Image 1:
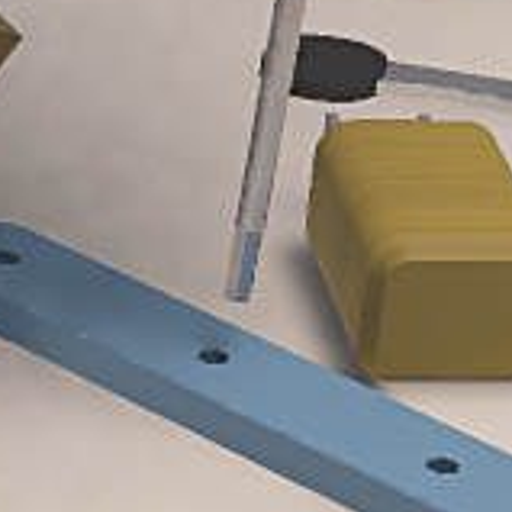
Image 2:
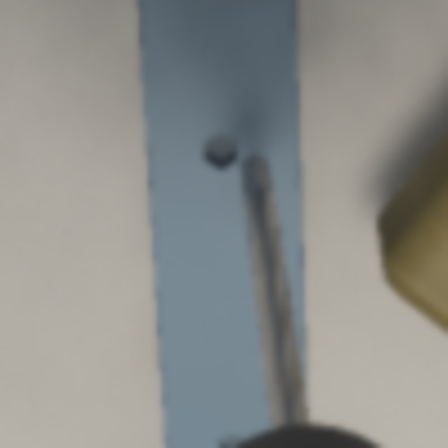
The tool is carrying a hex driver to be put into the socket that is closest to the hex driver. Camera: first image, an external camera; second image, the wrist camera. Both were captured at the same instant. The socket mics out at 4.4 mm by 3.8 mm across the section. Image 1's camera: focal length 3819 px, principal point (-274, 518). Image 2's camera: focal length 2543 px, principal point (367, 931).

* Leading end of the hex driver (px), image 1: (237, 297)
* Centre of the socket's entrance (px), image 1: (213, 356)
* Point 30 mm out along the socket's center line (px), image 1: (236, 134)
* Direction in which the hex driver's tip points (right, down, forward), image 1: [-0.09, 0.86, 0.51]
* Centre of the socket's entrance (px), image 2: (220, 151)
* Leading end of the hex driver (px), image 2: (254, 168)
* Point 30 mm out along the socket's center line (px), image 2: (221, 242)
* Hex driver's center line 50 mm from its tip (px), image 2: (281, 363)
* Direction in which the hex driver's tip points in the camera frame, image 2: [-0.09, -0.61, 0.79]
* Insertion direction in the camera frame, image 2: [-0.05, -0.56, 0.82]
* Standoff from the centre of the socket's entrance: 7.0 mm
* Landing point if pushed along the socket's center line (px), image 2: (254, 148)
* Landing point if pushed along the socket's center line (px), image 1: (232, 347)
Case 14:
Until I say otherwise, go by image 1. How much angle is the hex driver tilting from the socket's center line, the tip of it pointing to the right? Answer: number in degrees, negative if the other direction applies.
-3.7
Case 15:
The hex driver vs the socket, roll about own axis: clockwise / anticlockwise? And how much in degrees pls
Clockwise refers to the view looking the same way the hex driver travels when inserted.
Unclear from this view: somewhere between 27.0° clockwise and 7.0° anticlockwise. A closer look or another angle would help.
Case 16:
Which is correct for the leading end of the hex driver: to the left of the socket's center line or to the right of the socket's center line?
Right
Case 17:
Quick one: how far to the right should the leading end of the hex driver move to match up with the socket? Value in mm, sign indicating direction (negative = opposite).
-2.2
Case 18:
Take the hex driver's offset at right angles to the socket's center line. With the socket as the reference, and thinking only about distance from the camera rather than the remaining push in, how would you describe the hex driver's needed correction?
Closer to the camera
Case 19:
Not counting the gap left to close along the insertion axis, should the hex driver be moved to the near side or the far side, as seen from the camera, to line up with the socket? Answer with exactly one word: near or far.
near
